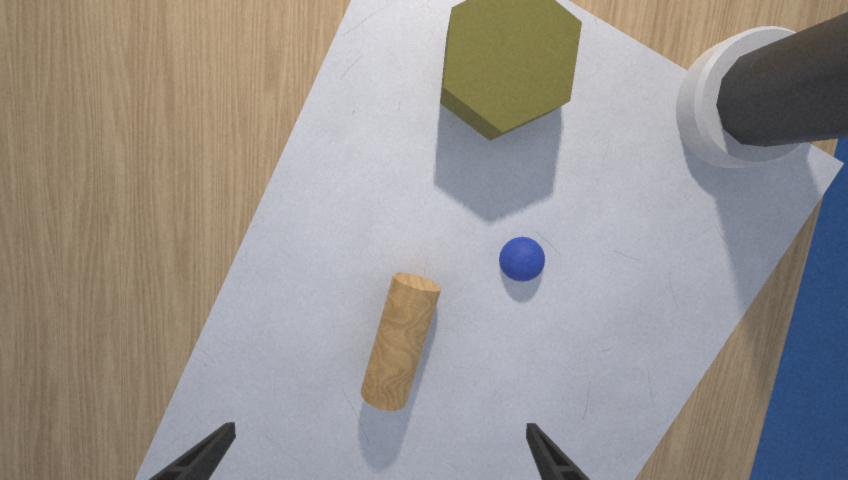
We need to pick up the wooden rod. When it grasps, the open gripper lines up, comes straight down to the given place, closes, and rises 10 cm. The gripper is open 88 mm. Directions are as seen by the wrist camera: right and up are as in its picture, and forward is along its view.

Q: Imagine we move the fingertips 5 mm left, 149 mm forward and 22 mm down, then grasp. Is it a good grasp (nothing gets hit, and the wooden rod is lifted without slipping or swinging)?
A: Yes.

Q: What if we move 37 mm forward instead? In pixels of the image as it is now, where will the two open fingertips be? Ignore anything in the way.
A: [283, 381] and [500, 382]

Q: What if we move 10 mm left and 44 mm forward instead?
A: [268, 373] and [474, 374]

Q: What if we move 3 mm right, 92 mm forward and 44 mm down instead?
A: [328, 419] and [485, 419]

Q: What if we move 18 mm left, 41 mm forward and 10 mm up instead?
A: [246, 351] and [456, 353]

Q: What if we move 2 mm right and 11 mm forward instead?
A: [260, 411] and [522, 412]

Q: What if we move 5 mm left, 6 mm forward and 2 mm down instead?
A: [229, 424] and [503, 425]

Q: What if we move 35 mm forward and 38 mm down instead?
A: [282, 476] and [501, 476]

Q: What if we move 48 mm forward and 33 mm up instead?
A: [294, 294] and [494, 295]
